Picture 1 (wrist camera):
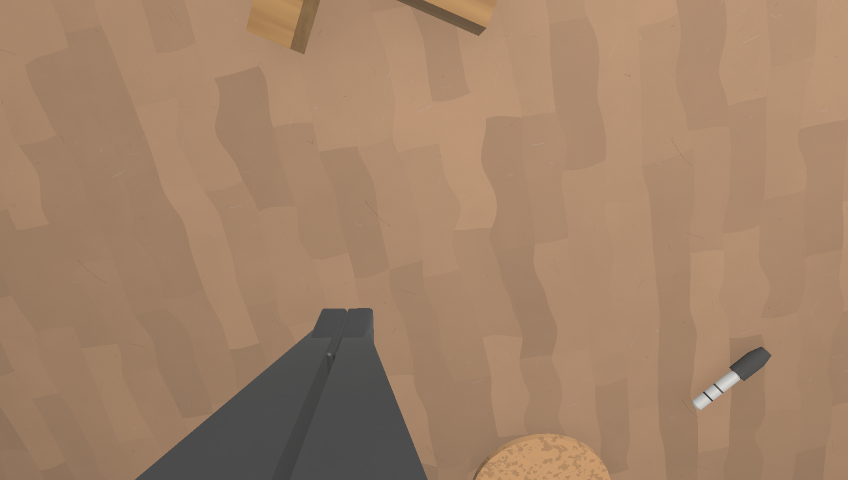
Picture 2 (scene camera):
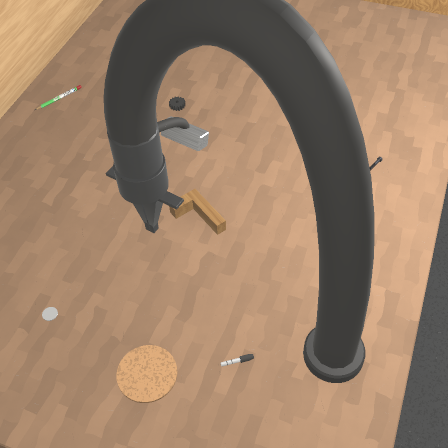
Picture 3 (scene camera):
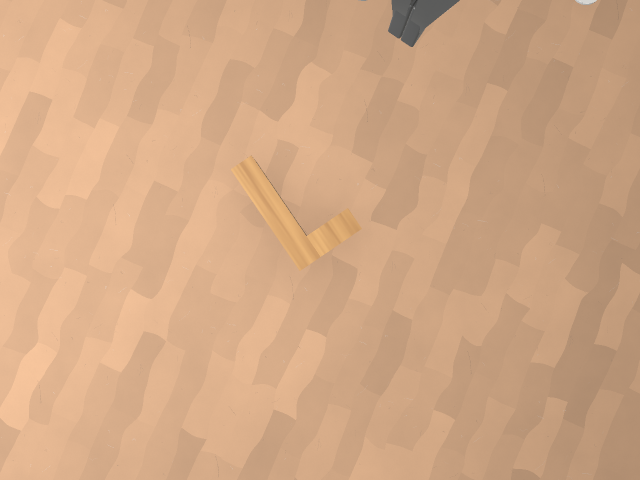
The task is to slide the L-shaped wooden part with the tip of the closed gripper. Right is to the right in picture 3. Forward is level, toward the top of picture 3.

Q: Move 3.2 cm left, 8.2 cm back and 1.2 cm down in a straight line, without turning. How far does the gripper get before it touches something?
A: All the way
